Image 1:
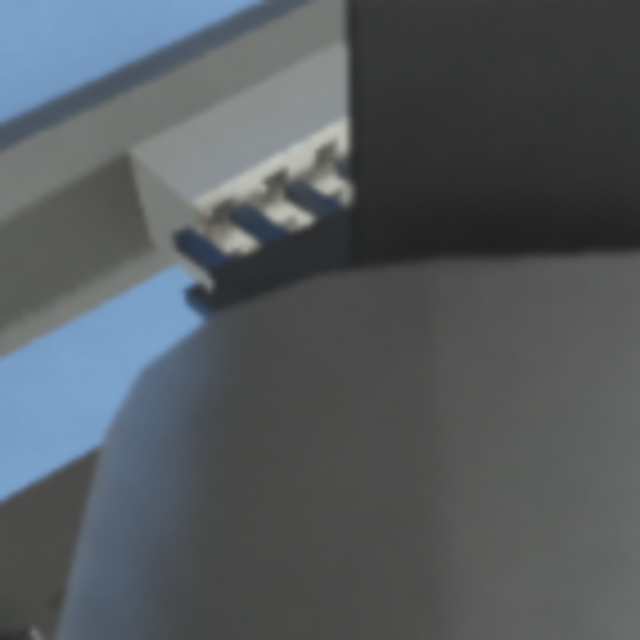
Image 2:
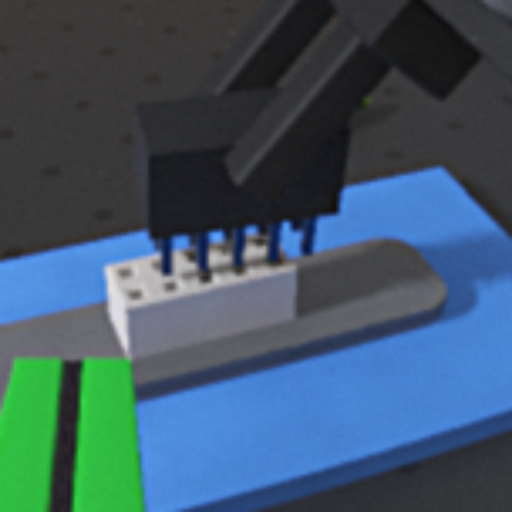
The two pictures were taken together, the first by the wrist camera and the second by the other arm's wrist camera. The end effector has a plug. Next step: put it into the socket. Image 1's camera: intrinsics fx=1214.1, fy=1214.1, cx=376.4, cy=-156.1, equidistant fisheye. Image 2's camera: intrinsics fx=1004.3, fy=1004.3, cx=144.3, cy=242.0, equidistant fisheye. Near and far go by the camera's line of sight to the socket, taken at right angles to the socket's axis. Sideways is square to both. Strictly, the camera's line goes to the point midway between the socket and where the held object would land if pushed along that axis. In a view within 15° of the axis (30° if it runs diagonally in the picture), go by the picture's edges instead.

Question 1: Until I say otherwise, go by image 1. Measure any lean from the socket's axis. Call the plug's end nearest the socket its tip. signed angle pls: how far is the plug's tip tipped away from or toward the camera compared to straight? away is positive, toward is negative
+6°
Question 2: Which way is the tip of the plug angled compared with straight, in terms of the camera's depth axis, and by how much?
Away from the camera, 6°
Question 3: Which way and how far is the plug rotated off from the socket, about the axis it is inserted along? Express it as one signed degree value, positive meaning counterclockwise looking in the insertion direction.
-6°
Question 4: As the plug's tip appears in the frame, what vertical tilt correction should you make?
Tip tilted up
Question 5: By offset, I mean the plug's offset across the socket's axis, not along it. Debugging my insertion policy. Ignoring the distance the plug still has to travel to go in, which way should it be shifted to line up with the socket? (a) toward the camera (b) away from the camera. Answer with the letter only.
b
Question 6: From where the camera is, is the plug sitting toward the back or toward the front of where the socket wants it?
front
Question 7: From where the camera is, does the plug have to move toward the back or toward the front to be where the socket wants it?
back
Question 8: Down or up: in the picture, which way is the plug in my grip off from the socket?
down
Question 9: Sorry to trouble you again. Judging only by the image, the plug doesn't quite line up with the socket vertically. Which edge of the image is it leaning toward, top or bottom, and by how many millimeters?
Bottom, 6.3 mm
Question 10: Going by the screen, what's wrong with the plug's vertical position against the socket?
It's low
